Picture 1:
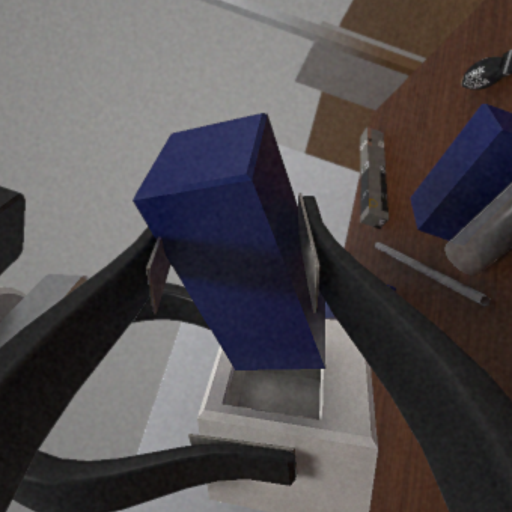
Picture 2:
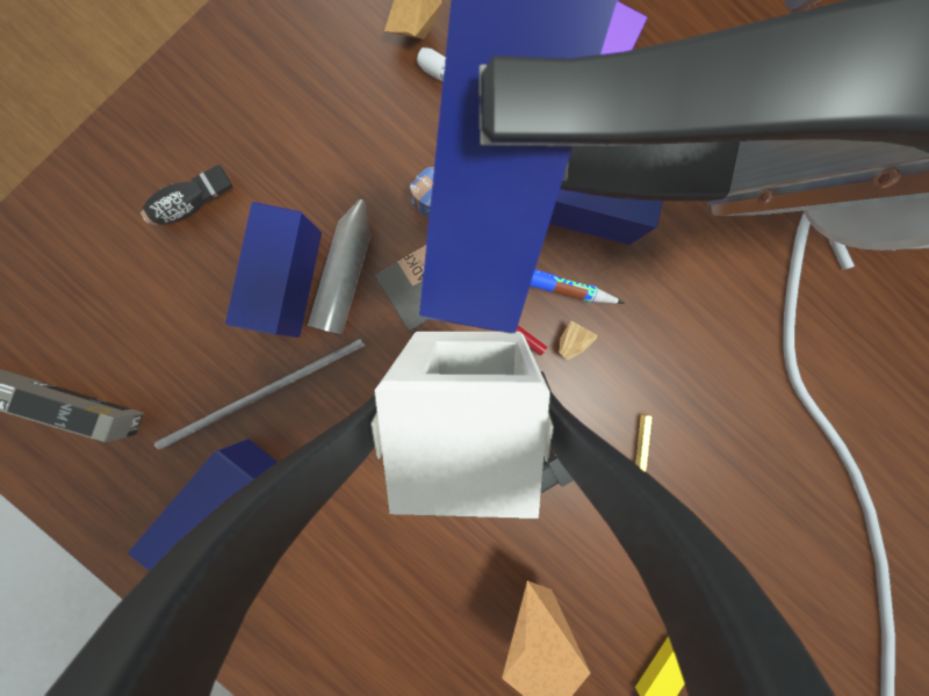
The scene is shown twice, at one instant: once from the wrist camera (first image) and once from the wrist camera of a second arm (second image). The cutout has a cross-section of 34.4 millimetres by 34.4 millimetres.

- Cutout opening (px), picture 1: (277, 369)
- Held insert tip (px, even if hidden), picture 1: (283, 329)
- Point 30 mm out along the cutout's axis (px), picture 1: (275, 312)
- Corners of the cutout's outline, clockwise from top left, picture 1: (243, 331), (322, 340), (319, 417), (224, 402)
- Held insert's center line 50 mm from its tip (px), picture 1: (242, 237)
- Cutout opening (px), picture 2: (475, 355)
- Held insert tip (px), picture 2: (469, 306)
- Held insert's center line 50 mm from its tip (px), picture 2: (499, 153)
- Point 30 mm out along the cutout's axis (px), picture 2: (475, 278)
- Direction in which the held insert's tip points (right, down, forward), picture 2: [-0.17, 0.82, 0.55]
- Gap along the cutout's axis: 19.1 mm
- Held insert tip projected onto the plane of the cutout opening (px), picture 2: (469, 353)
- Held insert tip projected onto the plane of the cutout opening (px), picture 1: (283, 364)

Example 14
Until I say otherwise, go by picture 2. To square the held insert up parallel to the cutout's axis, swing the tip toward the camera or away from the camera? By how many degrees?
Toward, 14°

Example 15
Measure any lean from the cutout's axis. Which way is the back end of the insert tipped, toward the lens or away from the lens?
Toward the lens

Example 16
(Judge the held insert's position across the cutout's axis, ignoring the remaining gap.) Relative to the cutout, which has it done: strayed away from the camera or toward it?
away

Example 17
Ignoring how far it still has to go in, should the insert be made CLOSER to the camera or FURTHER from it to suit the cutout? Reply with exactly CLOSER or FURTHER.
CLOSER

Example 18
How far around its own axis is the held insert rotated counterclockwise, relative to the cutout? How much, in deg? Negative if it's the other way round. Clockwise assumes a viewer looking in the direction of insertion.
0

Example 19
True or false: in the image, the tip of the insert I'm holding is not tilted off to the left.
False

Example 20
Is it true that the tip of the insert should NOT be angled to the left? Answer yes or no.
yes

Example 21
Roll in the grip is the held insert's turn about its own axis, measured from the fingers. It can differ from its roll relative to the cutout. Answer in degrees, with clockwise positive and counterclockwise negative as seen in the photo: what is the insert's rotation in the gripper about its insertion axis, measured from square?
+9°

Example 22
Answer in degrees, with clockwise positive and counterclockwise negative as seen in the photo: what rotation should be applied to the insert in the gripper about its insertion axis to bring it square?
-9°

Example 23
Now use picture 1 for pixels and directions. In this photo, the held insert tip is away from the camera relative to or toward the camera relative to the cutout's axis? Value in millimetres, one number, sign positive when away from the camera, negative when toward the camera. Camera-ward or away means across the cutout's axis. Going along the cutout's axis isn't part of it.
2.1

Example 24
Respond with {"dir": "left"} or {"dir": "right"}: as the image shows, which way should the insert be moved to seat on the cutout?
{"dir": "left"}

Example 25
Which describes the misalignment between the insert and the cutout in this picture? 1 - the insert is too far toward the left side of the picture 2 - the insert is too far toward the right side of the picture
2
